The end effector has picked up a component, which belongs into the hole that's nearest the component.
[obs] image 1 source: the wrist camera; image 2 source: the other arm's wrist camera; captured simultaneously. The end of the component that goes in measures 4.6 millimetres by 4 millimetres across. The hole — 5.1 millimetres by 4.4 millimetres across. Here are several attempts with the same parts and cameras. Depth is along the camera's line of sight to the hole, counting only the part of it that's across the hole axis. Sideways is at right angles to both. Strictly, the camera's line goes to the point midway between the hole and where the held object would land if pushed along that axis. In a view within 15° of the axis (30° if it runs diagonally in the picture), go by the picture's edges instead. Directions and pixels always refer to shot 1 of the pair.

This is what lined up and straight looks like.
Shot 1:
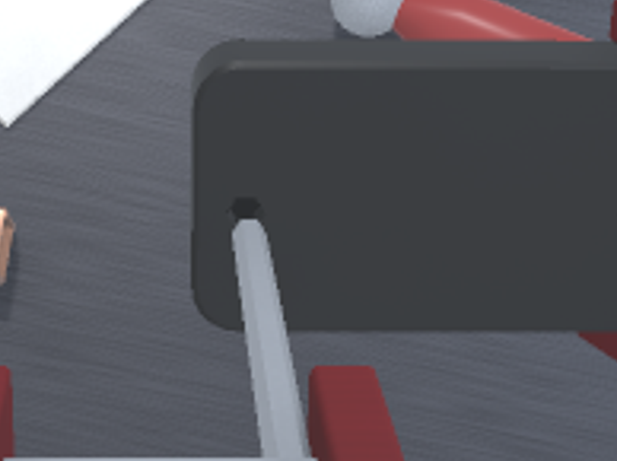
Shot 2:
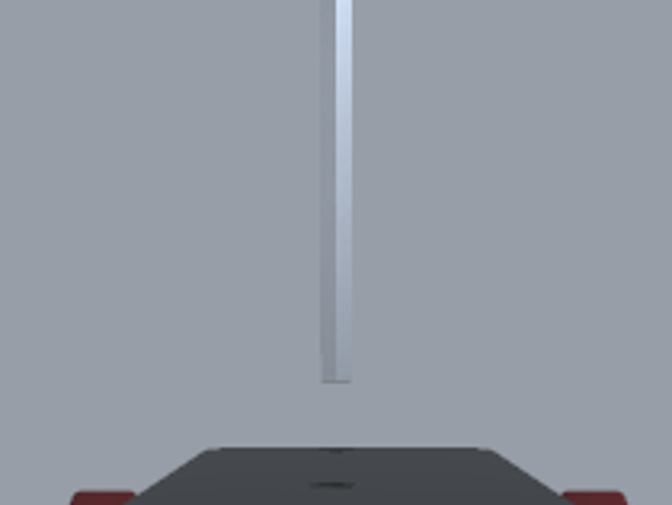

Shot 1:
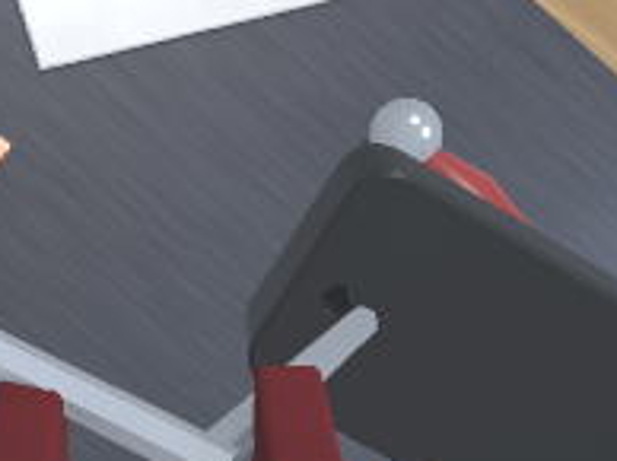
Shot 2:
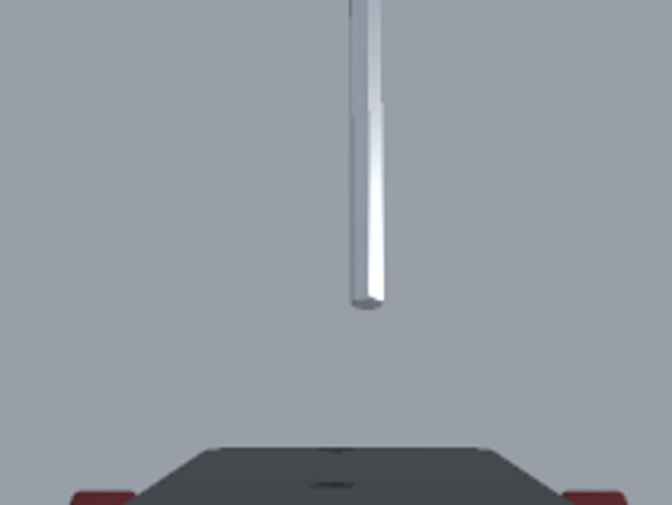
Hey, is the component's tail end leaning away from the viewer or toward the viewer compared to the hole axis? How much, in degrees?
16° toward

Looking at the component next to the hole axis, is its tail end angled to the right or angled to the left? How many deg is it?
14° left

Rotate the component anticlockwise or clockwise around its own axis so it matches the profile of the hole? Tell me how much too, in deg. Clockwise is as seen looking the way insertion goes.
10° clockwise

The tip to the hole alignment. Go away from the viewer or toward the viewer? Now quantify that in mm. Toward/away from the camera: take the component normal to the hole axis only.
3.4 mm away
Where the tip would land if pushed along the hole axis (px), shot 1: (346, 275)
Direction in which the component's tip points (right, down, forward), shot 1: [0.29, -0.18, 0.94]

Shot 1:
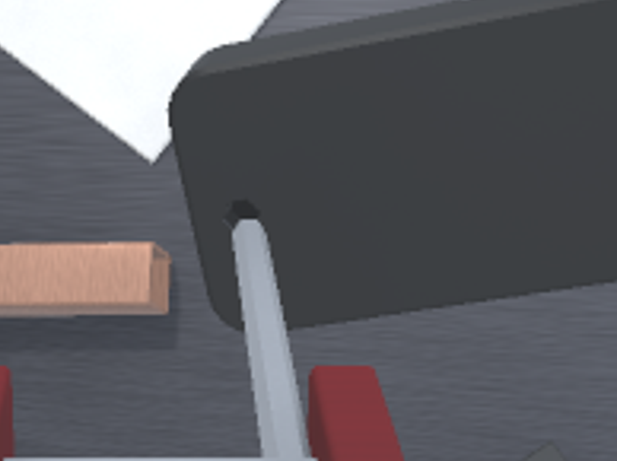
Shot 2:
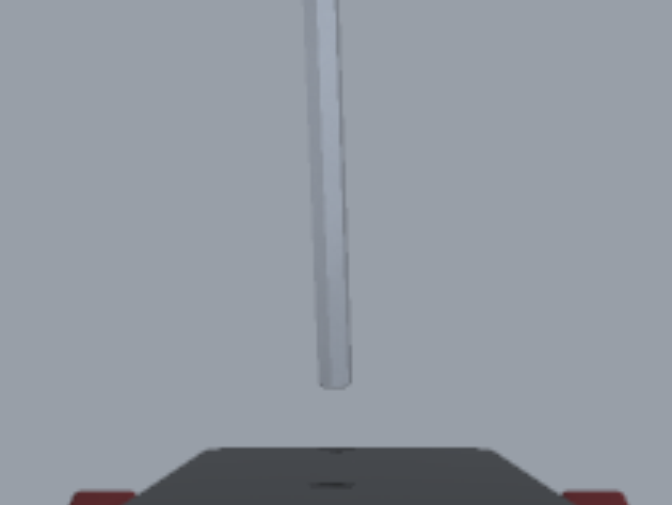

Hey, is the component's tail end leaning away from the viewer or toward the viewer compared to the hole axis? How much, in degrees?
4° toward

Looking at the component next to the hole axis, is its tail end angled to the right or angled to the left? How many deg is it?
9° right

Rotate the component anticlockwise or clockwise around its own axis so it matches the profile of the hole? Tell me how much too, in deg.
13° anticlockwise

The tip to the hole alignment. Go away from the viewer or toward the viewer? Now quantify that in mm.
1.2 mm away
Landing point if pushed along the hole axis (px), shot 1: (256, 214)
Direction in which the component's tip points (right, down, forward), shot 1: [-0.02, -0.37, 0.93]

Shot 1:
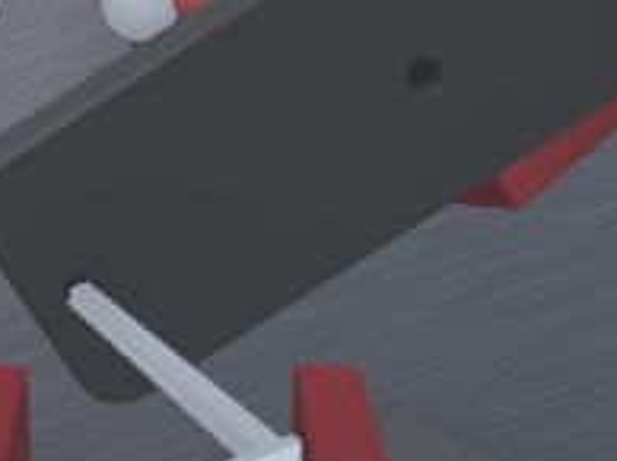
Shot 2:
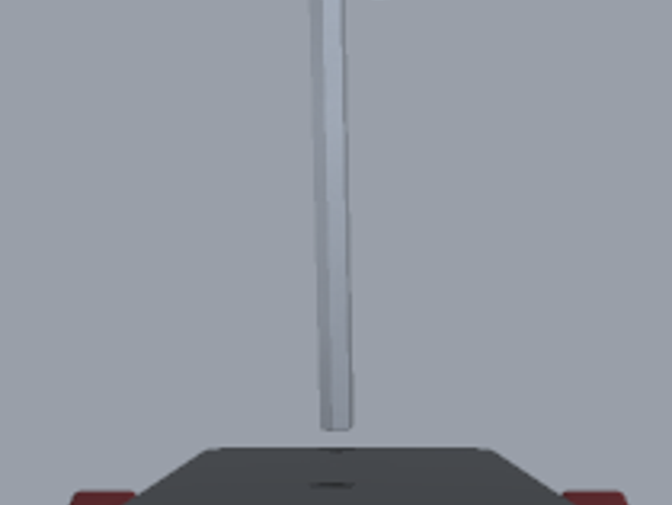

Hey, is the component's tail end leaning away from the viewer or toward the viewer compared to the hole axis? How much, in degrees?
1° toward

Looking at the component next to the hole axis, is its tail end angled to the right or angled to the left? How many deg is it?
9° right

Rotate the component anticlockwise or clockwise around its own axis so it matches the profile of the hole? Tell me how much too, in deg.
14° anticlockwise

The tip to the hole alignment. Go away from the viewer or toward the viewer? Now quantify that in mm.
0.1 mm away
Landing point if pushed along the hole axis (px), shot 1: (81, 291)
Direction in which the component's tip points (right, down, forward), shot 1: [-0.30, -0.23, 0.92]

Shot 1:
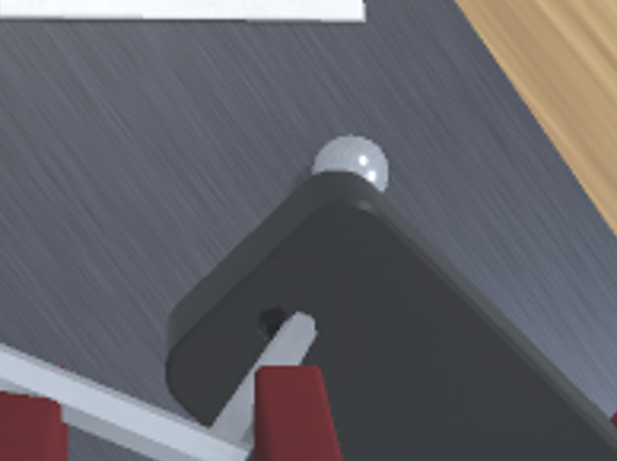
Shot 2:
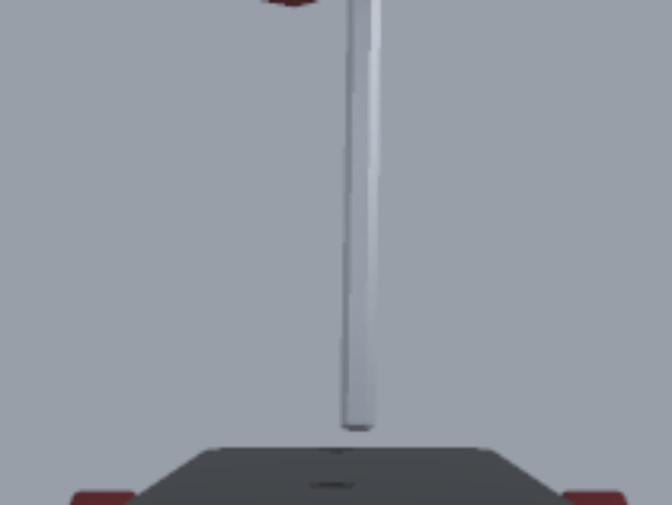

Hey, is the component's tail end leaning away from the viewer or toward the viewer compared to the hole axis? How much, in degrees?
14° toward

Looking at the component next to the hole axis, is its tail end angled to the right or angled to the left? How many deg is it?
8° left
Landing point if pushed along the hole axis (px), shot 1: (298, 320)
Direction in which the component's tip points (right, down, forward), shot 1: [0.17, -0.17, 0.97]

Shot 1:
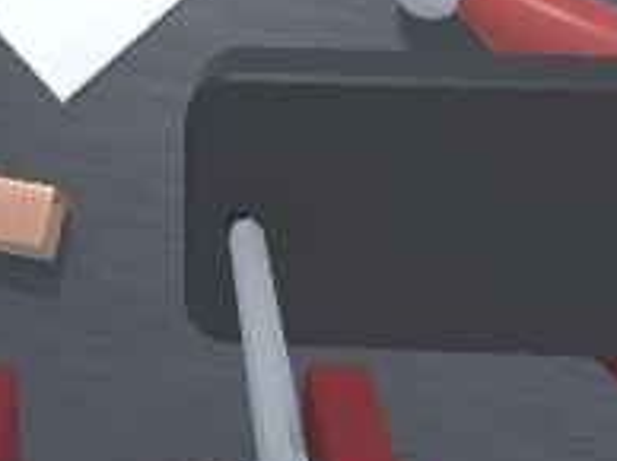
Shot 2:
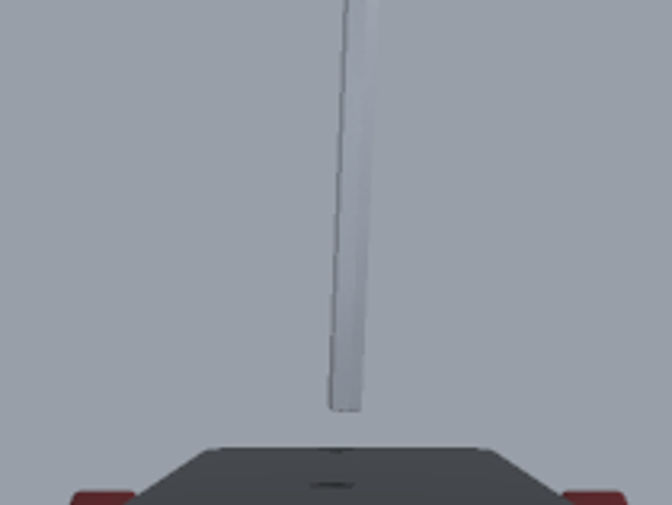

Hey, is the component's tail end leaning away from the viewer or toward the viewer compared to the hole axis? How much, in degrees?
3° toward

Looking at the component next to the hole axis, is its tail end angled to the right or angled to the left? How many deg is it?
5° right

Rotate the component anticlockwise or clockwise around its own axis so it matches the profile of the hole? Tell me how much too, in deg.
16° clockwise

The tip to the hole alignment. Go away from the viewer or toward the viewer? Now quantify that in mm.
1.2 mm away
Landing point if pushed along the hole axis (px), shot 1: (247, 219)
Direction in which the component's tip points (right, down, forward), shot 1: [-0.02, -0.37, 0.93]
